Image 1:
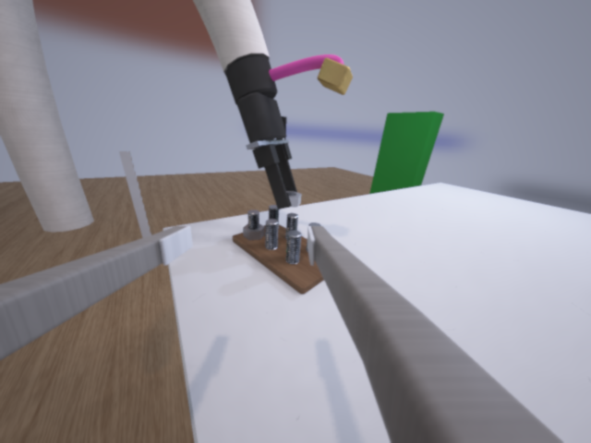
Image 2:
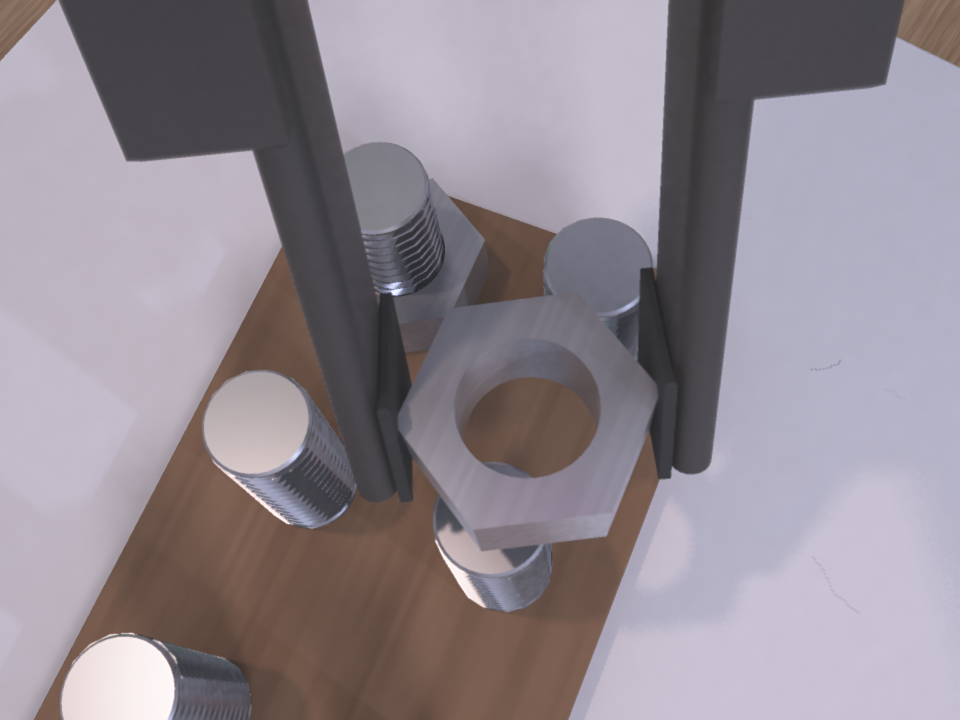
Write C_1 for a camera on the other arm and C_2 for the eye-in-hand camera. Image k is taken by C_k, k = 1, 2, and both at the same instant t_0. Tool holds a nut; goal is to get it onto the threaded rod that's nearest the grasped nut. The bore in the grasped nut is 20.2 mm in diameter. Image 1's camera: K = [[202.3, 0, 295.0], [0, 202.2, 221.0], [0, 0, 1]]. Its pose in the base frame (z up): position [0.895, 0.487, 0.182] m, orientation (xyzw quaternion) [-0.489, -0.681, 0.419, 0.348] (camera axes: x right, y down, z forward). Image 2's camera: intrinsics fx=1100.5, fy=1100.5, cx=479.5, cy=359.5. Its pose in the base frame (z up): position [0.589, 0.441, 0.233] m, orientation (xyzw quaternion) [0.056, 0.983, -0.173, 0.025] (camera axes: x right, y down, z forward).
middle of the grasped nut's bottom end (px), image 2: (530, 439)
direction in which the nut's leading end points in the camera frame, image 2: [0.07, 0.34, 0.94]
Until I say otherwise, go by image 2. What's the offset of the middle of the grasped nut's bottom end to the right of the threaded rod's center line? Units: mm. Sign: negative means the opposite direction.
6.9
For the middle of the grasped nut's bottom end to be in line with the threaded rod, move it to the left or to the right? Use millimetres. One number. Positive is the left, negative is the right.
6.9
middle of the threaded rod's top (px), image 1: (292, 214)
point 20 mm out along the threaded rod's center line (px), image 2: (482, 490)
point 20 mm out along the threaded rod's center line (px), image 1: (293, 203)
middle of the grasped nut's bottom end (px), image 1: (290, 203)
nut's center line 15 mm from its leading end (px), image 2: (527, 410)
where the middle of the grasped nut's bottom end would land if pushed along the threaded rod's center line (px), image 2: (532, 465)
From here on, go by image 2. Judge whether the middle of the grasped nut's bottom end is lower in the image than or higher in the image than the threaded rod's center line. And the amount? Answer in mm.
higher, 8.7 mm
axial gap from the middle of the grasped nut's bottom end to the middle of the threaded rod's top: 15.7 mm
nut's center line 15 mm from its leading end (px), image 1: (290, 195)
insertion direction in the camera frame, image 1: [-0.06, 0.91, 0.41]
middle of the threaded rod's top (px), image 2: (490, 518)
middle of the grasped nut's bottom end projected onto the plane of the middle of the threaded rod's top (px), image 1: (289, 212)
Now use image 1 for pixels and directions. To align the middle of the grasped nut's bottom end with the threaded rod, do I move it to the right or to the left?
right
